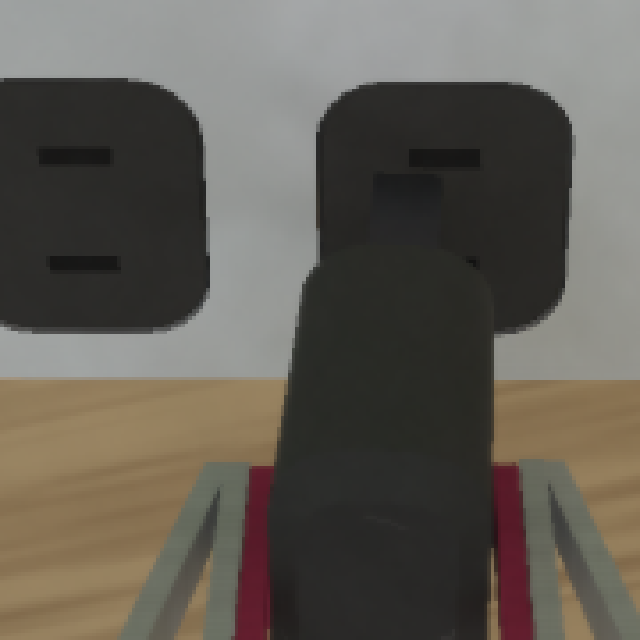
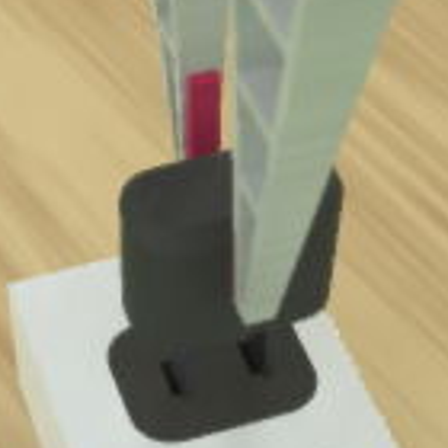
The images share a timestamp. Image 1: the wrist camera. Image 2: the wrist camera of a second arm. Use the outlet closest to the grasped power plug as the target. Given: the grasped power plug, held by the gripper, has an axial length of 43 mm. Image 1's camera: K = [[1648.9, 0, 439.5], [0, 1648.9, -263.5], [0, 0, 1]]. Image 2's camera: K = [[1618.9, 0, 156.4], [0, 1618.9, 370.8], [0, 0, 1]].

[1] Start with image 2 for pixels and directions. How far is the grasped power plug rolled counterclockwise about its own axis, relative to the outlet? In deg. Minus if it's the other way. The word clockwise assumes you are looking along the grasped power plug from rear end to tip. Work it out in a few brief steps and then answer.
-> Across its tip, its midline runs from (177,385) to (265,362)
Matched to the outlet, that would run from (177,385) to (265,362)
So it's rolled about 0°
Final answer: 0
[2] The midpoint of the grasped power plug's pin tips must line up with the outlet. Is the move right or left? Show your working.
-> Tip at (221,373), outlet at (211,367)
Gap along the axis ≈ 2.4 mm
Pushed straight in, it lands at (221,383)
Its miss has a component of 10.1 px right
Scale that way ≈ 6.49 px/mm
Offset = 10.1 / 6.49 = 1.6 mm
Final answer: left
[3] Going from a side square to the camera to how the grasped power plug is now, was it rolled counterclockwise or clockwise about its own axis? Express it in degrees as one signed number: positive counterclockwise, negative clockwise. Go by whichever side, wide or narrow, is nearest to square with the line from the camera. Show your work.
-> Across its tip, its midline runs from (177,385) to (265,362)
Square to the camera, that would run from (174,370) to (268,376)
So it's rolled about 22° counterclockwise
Final answer: 22
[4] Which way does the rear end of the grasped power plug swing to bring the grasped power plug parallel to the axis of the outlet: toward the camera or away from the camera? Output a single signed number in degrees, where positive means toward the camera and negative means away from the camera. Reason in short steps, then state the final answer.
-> Tip at (221,373)
30 mm back along its center line: (228,245)
If it were straight, that would be at (226,238)
The difference has a component of 6.8 px toward the camera
At about 5.33 px/mm, that's 6.8 / 5.33 = 1.3 mm
Its rear end leans asin(1.3 / 30) = 2° that way, so its tip points away from the camera
Final answer: -2
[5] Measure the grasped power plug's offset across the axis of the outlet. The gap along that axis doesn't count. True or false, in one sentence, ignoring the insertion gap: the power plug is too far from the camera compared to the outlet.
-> False, it is not too far from the camera.
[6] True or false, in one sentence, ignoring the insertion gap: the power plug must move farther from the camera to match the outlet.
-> True, it must move farther from the camera.
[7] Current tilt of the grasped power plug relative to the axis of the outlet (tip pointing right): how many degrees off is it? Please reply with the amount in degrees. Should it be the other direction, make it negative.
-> -1
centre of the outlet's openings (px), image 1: (443,213)
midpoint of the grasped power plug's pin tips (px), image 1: (408,233)
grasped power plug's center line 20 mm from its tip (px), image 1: (395,392)
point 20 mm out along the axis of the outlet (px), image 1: (446,368)
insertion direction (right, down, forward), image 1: [-0.01, -0.39, 0.92]
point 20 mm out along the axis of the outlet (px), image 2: (214,281)
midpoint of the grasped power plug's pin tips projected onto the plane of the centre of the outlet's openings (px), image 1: (408,216)
